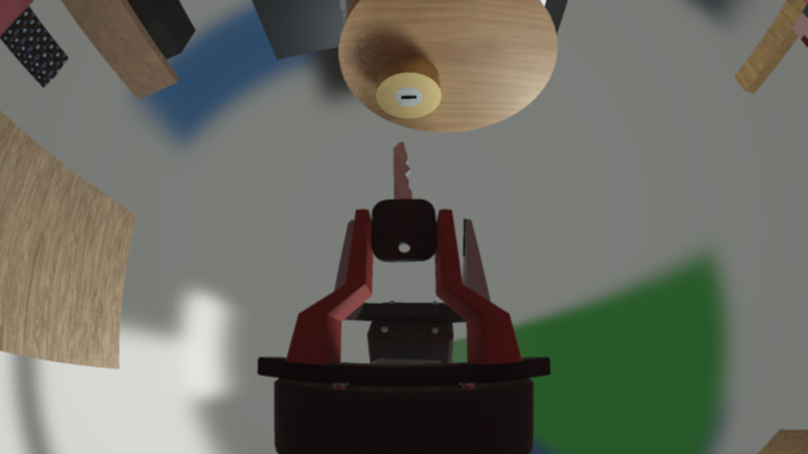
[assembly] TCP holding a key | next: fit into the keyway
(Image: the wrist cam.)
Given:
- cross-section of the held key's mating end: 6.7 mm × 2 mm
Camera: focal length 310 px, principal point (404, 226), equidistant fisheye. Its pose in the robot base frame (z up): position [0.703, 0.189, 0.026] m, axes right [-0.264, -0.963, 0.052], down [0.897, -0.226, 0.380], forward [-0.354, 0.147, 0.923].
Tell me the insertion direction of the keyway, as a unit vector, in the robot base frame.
[-0.96, 0.26, 0.00]
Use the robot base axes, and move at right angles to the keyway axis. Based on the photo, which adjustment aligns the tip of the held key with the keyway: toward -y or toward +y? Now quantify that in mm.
3.1 mm -y
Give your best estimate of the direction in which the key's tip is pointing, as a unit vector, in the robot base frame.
[-0.96, 0.29, 0.00]
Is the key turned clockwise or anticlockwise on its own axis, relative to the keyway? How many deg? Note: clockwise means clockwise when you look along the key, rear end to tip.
3.0° clockwise
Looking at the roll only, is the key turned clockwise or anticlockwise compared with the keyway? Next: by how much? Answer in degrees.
3.0° clockwise
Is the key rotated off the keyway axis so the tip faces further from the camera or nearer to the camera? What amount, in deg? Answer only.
0.1° further
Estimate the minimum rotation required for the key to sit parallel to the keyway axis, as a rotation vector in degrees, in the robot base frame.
[0, 0, 1]
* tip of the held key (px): (401, 143)
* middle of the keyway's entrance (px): (408, 97)
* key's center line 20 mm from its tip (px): (402, 185)
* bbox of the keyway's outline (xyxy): [400, 95, 416, 99]
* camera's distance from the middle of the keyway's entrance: 14.6 cm
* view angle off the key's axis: 52.1°
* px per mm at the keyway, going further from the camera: 1.5
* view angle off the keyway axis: 43.6°
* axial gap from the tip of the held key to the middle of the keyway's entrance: 27.5 mm
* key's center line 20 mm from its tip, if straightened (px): (401, 185)
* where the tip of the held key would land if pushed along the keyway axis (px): (401, 97)
